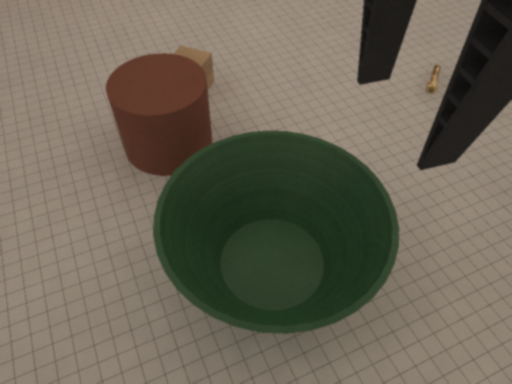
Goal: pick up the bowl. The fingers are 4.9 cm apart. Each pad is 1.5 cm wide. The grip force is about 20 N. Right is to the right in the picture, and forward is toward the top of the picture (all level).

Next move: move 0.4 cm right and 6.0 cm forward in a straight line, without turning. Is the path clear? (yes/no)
yes
